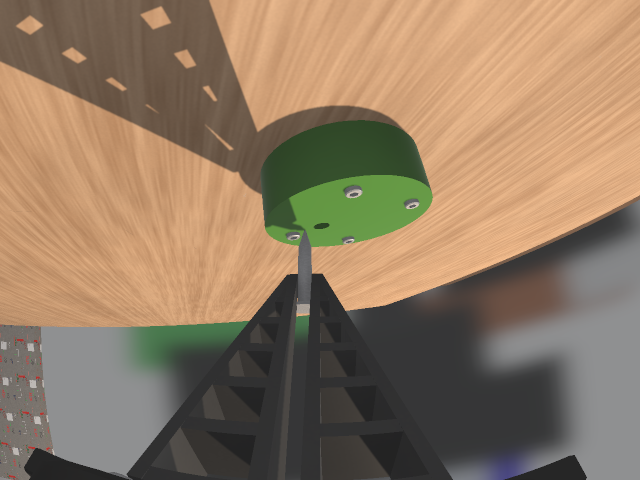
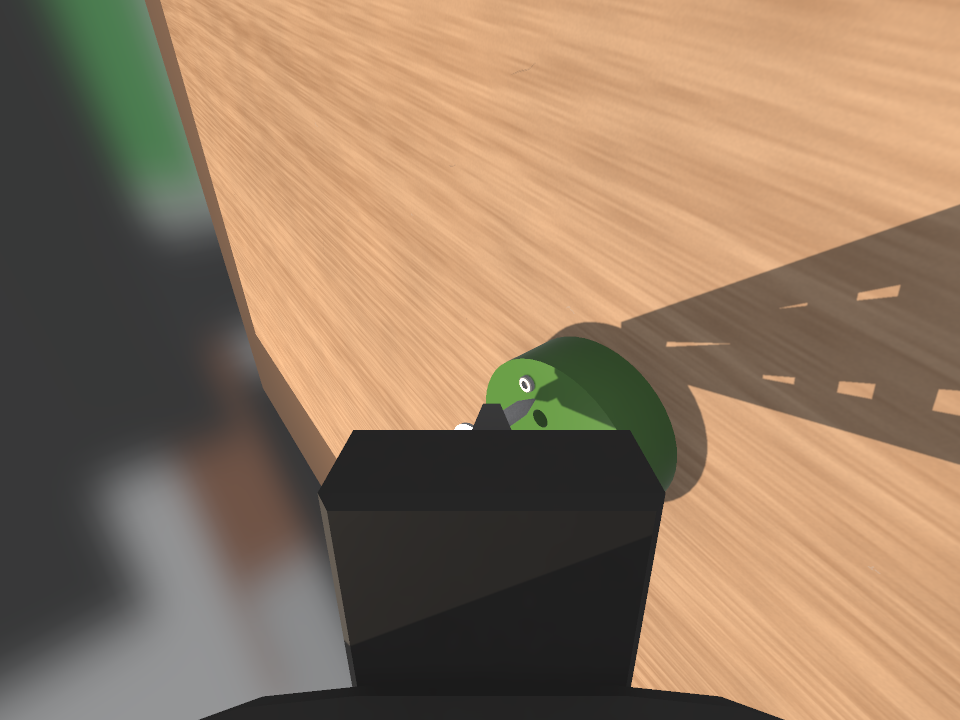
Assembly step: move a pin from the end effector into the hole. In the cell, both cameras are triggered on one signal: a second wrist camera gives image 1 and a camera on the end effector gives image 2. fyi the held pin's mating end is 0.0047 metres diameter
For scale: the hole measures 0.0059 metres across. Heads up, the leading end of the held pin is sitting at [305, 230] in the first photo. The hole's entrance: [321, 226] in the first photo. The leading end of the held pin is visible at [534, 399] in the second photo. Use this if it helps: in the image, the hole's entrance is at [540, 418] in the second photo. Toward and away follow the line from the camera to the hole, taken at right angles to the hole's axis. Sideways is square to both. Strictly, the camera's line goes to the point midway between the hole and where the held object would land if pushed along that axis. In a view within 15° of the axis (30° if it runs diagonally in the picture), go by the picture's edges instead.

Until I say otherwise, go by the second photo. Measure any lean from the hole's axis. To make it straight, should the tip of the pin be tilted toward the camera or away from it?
The tip should be tilted 13° toward the camera.
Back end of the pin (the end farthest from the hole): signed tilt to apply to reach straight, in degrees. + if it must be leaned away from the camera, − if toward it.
13°
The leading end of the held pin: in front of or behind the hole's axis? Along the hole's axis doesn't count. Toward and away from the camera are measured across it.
in front
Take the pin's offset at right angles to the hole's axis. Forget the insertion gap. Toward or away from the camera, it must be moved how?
Away from the camera
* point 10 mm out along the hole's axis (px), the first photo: [325, 252]
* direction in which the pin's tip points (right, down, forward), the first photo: [-0.02, -0.87, 0.50]
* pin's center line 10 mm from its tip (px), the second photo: [514, 412]
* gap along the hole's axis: 0.2 mm
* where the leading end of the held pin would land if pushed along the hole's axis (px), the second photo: [534, 399]
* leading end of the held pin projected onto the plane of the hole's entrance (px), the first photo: [304, 230]
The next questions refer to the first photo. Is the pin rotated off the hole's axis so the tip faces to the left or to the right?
right
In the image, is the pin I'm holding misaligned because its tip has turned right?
Yes
